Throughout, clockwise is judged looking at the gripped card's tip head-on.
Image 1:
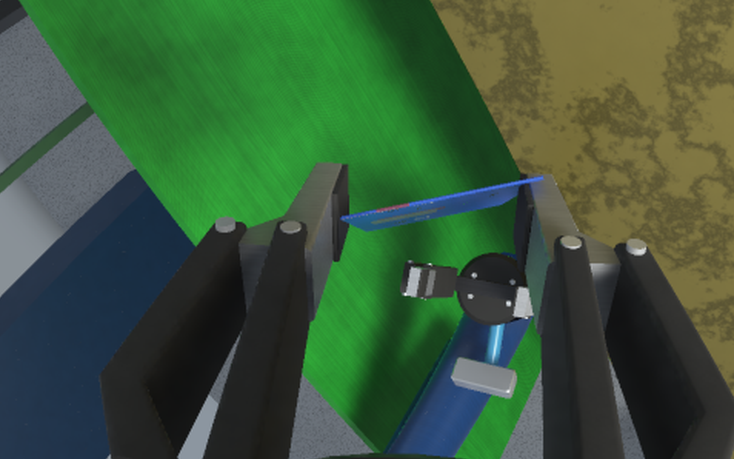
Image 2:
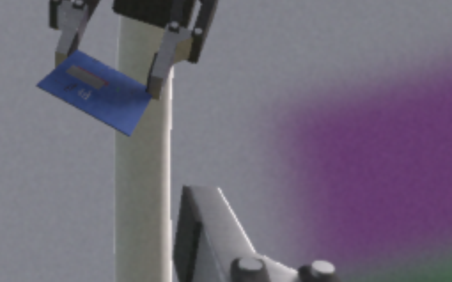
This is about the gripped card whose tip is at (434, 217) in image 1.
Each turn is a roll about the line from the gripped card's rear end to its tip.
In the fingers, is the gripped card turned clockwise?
yes
